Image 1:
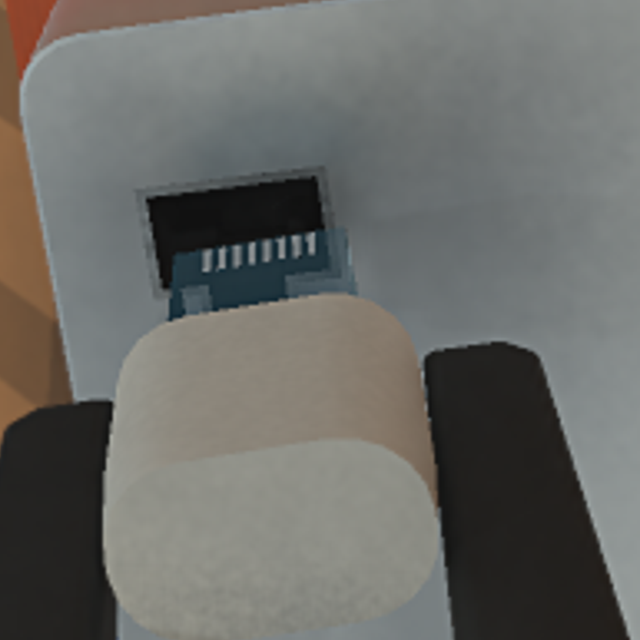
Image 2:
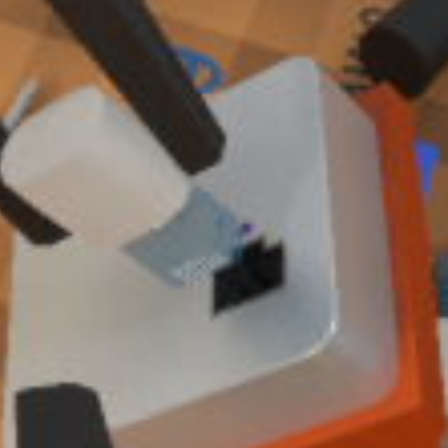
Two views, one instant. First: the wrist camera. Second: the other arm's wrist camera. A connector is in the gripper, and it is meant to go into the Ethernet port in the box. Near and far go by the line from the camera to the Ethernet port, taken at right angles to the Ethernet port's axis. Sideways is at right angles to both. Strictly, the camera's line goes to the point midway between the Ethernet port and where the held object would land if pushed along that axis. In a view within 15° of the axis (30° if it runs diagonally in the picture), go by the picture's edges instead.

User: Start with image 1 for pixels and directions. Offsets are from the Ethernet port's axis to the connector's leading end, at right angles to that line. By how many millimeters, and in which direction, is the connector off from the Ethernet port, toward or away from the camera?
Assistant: 0.7 mm away from the camera
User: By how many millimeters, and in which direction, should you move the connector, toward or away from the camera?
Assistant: 0.7 mm toward the camera
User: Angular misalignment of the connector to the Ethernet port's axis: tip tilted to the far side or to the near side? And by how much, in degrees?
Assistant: 0°
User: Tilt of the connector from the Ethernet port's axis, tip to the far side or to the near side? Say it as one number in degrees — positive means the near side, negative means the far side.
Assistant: 0
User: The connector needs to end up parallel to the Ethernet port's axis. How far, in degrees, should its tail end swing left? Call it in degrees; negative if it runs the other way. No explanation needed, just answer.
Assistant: 2
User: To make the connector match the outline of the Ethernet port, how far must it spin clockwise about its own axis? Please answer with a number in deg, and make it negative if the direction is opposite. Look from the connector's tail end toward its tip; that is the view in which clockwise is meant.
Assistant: 2
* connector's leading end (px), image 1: [268, 284]
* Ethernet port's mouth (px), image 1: [238, 233]
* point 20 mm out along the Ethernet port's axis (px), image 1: [224, 357]
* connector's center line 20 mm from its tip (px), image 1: [269, 425]
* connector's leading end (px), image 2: [209, 255]
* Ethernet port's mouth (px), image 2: [248, 278]
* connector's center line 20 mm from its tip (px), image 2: [117, 185]
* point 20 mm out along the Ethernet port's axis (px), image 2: [164, 211]
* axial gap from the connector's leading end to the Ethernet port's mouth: 6.6 mm
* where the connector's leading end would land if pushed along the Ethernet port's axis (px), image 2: [236, 276]
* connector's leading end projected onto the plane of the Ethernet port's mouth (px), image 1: [271, 246]
